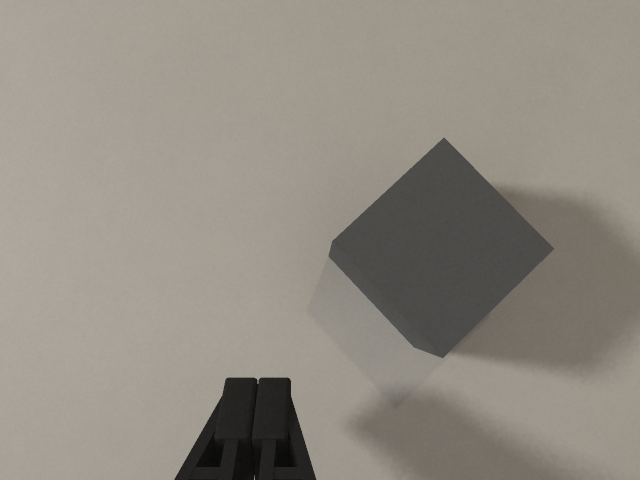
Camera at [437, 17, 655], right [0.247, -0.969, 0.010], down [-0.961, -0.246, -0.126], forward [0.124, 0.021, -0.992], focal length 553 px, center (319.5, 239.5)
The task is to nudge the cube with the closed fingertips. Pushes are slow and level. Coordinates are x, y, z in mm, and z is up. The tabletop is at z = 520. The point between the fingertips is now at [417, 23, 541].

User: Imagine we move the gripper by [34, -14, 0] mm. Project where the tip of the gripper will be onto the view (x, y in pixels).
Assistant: [366, 253]

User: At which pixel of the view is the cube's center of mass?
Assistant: [427, 253]

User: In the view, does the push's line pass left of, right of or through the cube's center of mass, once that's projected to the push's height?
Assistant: Left of it

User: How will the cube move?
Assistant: It slides, and turns clockwise by about 20° (seen from above).

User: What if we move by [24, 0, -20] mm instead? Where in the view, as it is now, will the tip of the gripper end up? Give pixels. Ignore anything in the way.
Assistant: [293, 287]
